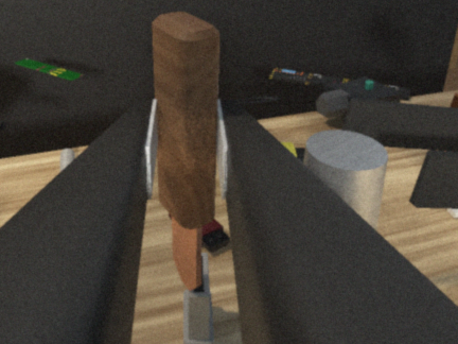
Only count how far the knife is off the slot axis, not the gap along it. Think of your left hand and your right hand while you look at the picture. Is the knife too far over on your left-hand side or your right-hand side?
It's too far over on the left-hand side.

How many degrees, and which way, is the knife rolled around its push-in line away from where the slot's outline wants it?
32° counterclockwise.

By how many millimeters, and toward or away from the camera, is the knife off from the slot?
6.7 mm toward the camera.

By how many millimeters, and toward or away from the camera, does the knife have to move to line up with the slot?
6.7 mm away from the camera.

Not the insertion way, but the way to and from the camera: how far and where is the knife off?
6.7 mm too close to the camera

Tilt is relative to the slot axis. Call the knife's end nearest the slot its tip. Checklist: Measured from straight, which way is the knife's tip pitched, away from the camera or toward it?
The tip is pitched 2° away from the camera.

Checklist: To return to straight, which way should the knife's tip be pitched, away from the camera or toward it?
The tip should be pitched 2° toward the camera.

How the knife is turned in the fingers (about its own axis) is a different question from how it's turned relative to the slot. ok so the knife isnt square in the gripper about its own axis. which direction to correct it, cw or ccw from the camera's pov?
cw

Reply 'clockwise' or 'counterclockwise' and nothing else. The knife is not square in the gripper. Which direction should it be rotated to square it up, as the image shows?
clockwise
